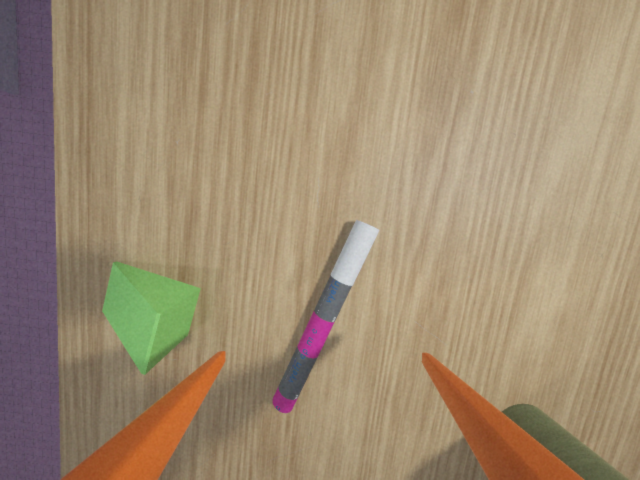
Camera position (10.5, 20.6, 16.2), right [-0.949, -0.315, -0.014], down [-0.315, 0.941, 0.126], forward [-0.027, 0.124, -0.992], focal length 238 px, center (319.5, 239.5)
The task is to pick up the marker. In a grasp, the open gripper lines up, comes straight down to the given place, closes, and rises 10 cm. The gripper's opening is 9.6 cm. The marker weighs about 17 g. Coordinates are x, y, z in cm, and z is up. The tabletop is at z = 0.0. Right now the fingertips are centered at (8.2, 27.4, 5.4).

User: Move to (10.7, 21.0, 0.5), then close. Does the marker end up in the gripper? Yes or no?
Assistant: No
